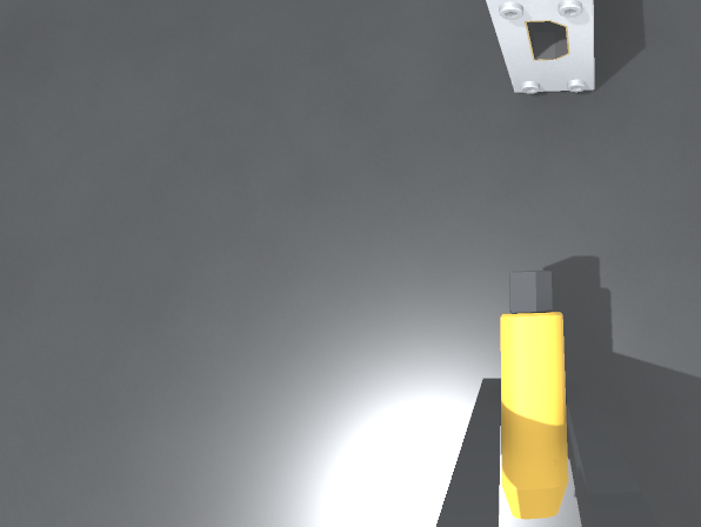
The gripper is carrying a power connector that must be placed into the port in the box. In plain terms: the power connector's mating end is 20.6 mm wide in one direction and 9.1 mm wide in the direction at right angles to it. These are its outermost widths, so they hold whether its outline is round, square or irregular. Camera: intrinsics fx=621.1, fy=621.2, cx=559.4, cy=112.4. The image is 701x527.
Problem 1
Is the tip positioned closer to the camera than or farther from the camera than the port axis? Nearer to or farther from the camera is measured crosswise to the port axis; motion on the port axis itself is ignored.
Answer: Farther
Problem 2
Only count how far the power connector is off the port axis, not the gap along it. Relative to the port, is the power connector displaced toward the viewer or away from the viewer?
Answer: Away from the viewer
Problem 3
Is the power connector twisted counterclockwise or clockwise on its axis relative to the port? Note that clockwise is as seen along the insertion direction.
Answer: Clockwise
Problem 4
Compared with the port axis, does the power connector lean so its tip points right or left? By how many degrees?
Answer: Left, 1°
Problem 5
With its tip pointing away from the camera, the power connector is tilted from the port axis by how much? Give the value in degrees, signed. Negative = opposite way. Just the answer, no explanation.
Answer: -4
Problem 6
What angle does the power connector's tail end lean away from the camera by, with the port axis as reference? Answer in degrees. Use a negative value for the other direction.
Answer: 4
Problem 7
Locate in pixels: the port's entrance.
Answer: (548, 41)
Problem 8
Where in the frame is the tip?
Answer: (529, 273)
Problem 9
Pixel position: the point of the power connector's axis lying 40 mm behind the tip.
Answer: (533, 467)
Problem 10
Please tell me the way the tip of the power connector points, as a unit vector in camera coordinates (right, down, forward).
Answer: [-0.03, -0.95, 0.30]
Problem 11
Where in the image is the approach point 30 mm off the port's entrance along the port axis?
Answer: (549, 150)
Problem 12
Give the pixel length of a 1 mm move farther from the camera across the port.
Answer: 1.8
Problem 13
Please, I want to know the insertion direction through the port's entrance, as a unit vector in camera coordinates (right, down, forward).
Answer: [-0.01, -0.93, 0.37]
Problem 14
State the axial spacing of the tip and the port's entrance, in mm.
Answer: 58.7 mm
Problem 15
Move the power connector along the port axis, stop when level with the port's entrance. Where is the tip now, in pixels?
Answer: (530, 46)
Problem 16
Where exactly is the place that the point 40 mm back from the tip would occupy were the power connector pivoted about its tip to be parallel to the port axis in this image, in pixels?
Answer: (528, 470)
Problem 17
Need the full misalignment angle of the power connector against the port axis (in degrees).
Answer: 4°
